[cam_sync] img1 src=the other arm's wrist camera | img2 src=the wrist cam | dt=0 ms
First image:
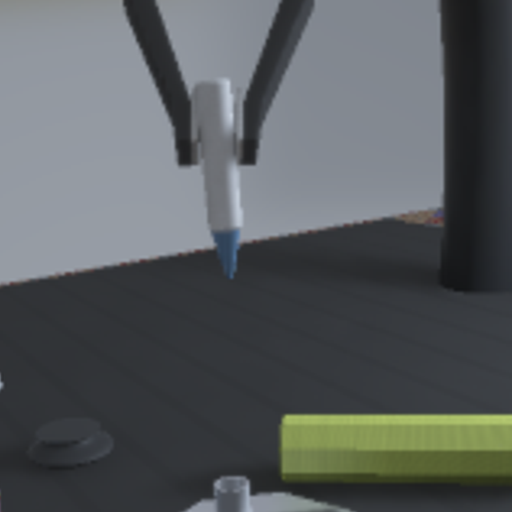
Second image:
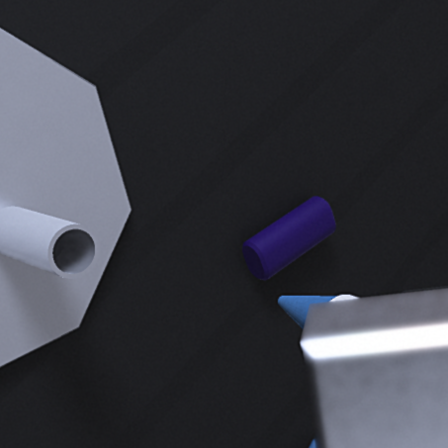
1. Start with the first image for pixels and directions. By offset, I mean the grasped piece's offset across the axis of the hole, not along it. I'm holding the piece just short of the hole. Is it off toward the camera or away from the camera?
It's off toward the camera.
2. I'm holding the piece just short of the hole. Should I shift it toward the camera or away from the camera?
I should shift it away from the camera.
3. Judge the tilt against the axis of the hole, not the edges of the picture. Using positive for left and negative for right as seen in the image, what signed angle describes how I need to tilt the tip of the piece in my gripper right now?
2.5°
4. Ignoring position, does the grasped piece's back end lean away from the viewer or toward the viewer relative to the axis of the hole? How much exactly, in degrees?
3.4 deg away
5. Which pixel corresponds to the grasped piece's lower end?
(230,278)
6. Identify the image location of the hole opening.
(231,483)
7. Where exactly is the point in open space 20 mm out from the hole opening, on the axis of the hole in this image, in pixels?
(229,437)
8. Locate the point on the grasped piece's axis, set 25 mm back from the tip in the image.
(223,203)
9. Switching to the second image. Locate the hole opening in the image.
(74,251)
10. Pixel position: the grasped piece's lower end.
(282,300)
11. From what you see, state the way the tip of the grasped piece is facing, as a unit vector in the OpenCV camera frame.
[-0.68, -0.22, 0.70]
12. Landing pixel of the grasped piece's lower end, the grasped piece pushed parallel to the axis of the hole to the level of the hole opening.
(74,237)
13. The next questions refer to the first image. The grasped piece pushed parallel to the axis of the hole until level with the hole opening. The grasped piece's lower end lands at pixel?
(240,484)
